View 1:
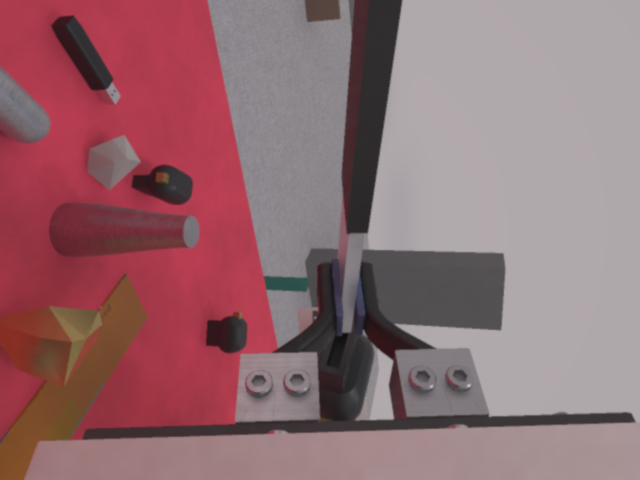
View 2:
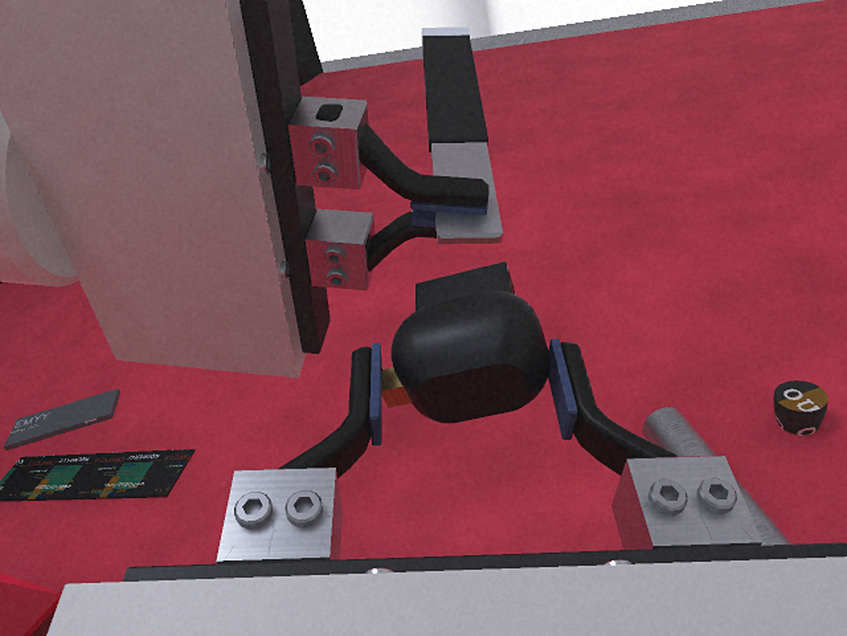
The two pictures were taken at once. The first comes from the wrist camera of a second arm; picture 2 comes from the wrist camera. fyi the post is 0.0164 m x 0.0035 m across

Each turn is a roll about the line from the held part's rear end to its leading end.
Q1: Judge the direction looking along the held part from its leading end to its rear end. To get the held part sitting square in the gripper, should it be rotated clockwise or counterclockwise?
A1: counterclockwise
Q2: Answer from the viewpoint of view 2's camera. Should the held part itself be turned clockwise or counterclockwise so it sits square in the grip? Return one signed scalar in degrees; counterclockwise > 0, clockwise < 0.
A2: -18
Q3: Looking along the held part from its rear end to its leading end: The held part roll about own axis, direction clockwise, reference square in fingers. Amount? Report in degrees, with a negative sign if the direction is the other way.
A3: -18
